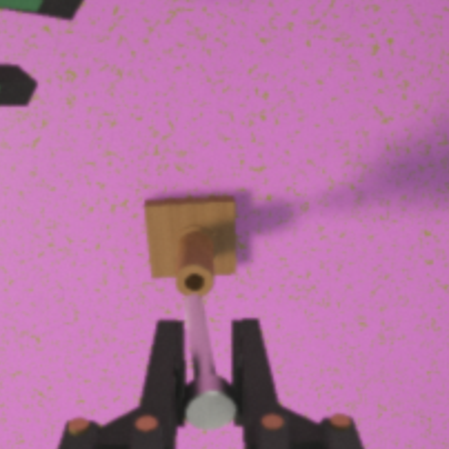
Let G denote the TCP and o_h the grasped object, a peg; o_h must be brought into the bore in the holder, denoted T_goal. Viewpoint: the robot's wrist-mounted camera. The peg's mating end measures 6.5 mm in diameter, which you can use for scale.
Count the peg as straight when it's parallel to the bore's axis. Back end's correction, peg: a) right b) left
b

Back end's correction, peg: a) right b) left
b

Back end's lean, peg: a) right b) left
a
